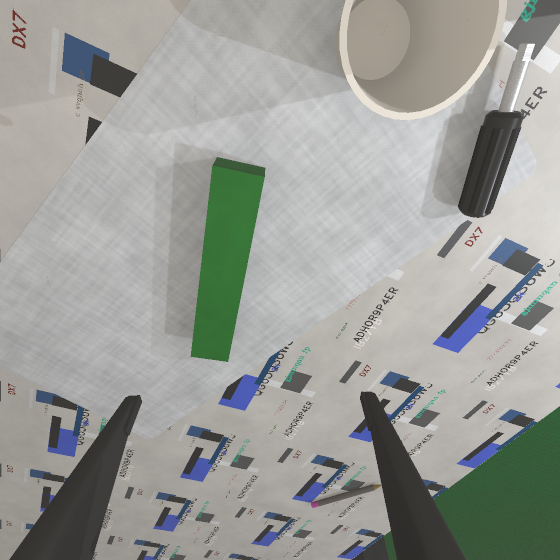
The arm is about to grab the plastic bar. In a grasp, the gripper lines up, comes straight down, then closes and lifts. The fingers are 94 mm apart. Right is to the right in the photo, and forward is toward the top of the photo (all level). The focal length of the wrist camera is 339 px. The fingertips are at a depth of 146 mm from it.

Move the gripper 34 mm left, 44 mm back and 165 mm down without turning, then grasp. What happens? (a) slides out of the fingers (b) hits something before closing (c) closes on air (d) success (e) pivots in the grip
d
